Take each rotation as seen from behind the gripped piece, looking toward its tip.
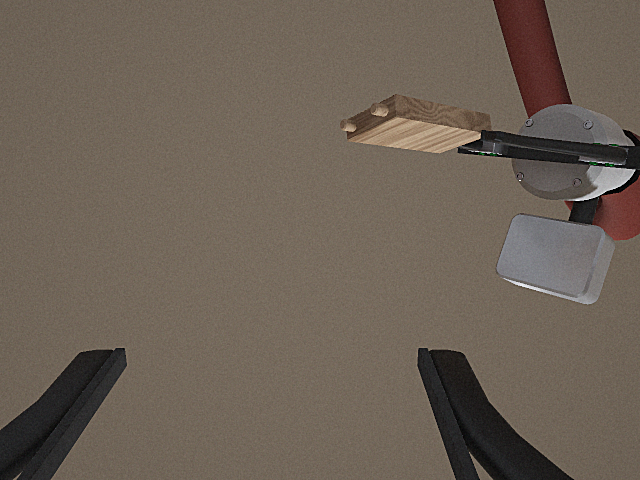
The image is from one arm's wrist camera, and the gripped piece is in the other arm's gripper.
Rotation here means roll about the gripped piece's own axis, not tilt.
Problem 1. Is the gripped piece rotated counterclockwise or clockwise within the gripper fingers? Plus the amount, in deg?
Clockwise, 20°
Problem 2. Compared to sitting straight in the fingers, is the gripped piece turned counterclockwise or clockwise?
Clockwise
